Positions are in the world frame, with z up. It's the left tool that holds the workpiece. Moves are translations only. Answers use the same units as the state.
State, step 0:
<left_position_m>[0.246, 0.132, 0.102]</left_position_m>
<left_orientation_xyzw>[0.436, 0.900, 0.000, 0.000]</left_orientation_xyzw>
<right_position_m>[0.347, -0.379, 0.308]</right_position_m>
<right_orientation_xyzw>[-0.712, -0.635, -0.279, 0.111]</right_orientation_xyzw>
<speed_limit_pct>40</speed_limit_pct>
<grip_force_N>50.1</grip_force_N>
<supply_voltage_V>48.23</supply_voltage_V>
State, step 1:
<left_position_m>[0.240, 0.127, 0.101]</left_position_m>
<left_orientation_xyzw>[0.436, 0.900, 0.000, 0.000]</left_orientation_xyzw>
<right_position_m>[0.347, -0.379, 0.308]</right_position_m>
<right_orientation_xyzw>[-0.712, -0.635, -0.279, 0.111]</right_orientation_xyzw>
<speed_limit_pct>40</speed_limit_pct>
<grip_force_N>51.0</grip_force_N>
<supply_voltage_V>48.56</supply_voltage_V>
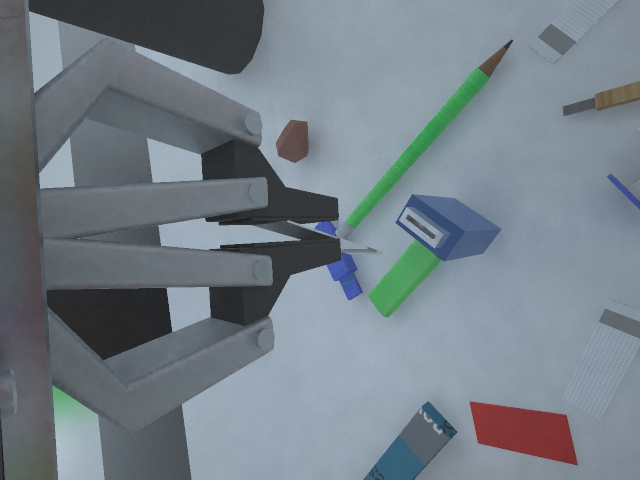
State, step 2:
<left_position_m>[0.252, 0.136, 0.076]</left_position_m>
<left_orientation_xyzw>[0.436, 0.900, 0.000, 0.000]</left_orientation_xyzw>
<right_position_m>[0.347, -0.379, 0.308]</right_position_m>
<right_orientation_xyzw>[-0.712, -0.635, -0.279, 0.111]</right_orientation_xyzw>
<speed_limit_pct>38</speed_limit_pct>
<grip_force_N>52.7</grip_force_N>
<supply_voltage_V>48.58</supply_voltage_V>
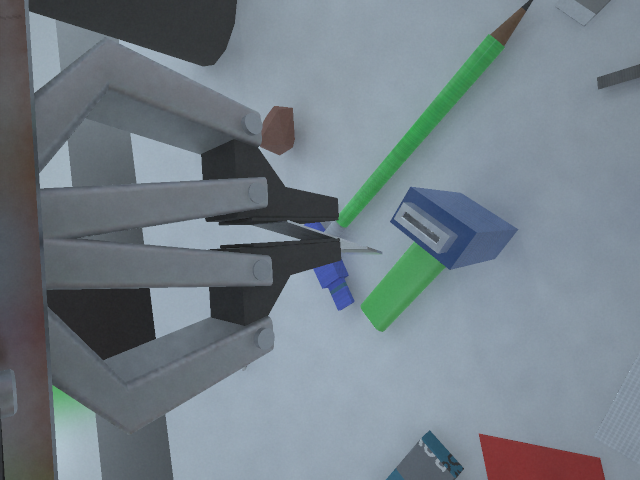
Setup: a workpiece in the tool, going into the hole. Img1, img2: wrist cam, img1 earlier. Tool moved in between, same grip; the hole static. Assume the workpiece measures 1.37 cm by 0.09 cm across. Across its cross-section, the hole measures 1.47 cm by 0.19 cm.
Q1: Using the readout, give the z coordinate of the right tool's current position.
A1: 0.308
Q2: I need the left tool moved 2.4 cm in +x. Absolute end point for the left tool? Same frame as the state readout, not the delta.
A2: [0.276, 0.136, 0.076]
